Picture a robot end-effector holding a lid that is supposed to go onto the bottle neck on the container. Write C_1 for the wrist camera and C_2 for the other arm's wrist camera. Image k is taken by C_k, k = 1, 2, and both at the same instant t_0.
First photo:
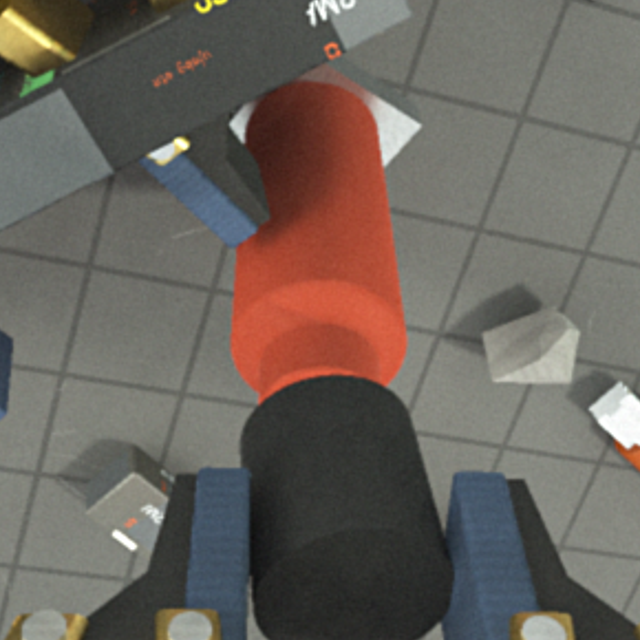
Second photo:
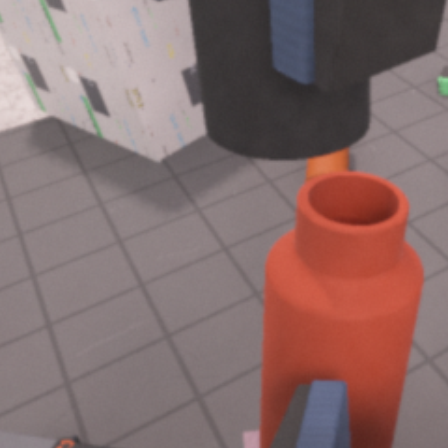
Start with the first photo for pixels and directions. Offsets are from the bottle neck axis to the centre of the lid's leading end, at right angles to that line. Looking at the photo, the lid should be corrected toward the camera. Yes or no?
No
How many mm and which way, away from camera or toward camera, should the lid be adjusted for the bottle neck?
17.9 mm away from the camera.
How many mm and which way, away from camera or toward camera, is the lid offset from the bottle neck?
17.9 mm toward the camera.
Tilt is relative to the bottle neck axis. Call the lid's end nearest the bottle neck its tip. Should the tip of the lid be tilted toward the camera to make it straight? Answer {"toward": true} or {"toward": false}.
{"toward": true}
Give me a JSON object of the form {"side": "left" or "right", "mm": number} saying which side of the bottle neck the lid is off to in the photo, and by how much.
{"side": "right", "mm": 0.7}
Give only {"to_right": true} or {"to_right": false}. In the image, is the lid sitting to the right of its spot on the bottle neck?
{"to_right": true}
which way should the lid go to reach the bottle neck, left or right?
left
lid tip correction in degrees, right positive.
6
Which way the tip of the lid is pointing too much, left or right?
It points too much to the left.
